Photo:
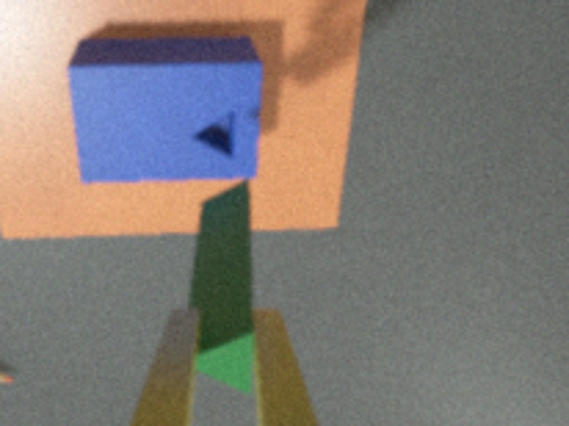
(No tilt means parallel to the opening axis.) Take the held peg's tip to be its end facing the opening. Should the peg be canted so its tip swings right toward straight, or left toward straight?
Left
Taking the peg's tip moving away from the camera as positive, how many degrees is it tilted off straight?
1.6°
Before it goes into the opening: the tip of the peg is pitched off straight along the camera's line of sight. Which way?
Away from the lens
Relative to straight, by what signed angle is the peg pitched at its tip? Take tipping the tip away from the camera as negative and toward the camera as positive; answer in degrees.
-1.6°
